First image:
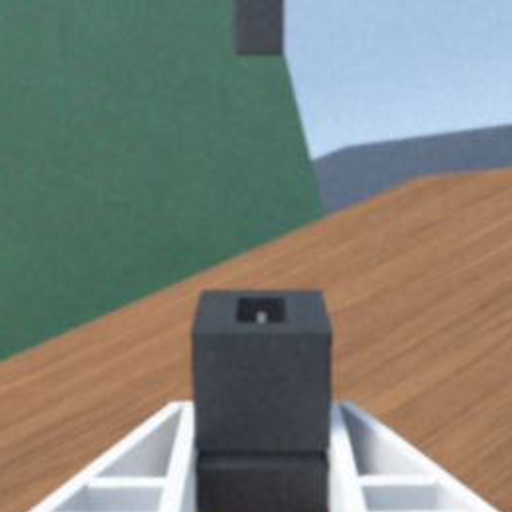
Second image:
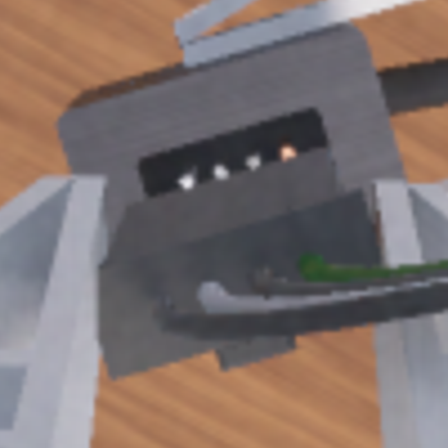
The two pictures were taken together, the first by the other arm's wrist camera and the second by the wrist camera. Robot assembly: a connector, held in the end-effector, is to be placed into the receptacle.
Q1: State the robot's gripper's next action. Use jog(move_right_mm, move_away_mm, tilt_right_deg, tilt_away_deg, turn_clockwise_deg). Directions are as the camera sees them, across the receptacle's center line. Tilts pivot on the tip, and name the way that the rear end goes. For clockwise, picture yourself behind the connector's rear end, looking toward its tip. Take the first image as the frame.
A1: jog(0.1, 0.0, 0, 0, 0)
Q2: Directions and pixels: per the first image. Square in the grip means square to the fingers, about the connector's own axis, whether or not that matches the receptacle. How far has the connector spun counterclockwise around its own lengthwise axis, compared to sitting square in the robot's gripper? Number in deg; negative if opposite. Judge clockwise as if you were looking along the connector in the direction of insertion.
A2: +17
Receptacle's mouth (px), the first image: (261, 309)
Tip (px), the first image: (259, 55)
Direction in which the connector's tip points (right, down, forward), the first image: [0.00, 0.94, 0.34]
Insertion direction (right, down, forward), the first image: [0.00, 0.94, 0.34]
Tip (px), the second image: (237, 214)
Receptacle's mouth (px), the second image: (237, 169)
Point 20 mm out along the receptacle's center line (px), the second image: (237, 200)
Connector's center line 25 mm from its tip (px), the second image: (236, 272)
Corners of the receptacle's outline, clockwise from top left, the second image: (134, 159), (317, 105), (340, 180), (157, 234)
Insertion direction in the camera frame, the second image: [-0.05, -0.16, 0.99]
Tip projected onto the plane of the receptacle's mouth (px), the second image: (237, 170)
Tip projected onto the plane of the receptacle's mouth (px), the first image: (260, 309)
